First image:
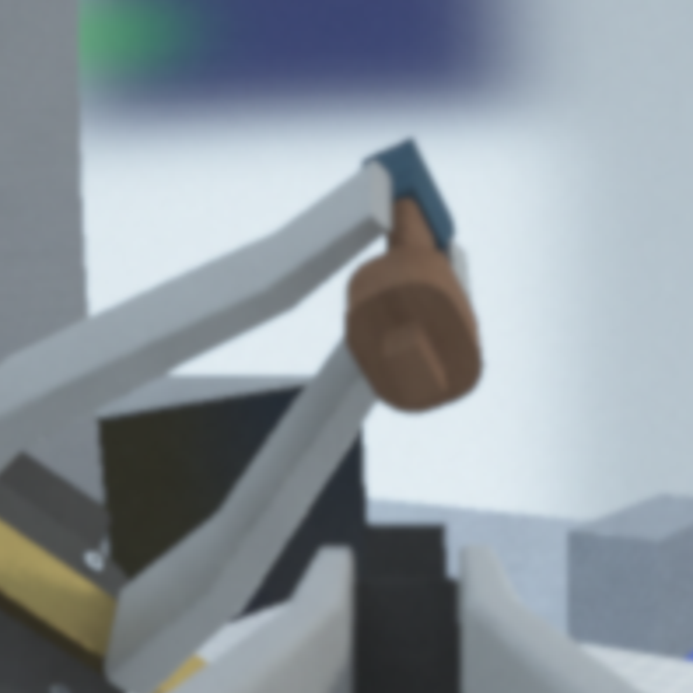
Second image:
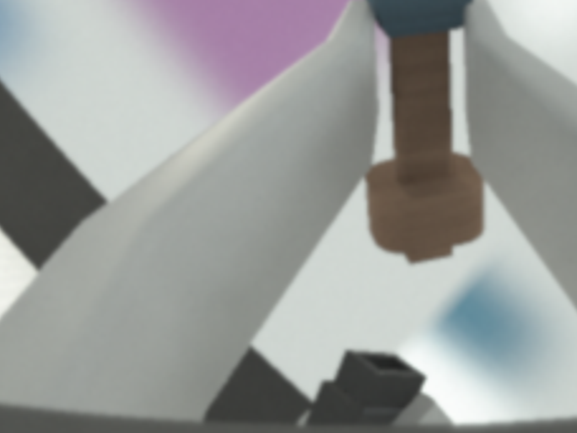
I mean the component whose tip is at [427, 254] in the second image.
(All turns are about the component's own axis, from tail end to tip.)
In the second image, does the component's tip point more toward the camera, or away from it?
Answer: Away
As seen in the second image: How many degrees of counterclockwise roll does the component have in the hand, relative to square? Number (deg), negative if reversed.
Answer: 16.9
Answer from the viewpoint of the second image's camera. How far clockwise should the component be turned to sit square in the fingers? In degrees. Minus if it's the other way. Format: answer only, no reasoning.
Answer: 16.9
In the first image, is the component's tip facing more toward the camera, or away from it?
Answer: Toward
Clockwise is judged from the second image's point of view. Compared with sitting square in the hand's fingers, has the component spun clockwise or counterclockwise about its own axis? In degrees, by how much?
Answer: Counterclockwise, 16.9°
